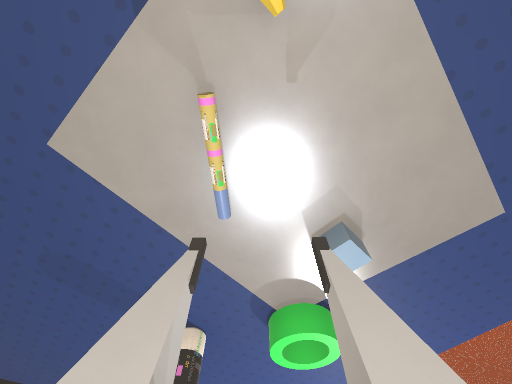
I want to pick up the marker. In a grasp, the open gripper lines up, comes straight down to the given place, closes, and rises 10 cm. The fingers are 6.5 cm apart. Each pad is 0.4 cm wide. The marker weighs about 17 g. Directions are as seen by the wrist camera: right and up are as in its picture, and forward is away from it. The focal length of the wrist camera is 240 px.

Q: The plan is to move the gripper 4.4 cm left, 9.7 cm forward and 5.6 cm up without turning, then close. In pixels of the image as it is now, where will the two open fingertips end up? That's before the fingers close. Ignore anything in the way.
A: (183, 166) and (246, 166)

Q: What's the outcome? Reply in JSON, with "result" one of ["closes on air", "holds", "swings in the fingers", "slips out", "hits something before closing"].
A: {"result": "closes on air"}

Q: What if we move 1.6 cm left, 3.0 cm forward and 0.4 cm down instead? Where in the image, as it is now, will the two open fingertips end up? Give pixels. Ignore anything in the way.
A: (192, 238) and (280, 237)

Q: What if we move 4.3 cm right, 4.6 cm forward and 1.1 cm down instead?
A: (271, 242) and (351, 242)

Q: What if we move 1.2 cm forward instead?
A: (210, 237) and (307, 236)

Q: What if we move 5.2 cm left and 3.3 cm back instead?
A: (84, 255) and (218, 254)

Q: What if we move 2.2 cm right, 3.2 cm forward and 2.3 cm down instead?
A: (243, 262) and (330, 262)

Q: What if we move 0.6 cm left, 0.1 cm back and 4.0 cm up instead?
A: (196, 176) and (302, 176)

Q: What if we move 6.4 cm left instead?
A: (103, 241) and (208, 240)

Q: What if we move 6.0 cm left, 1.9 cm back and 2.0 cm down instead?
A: (89, 285) and (209, 285)
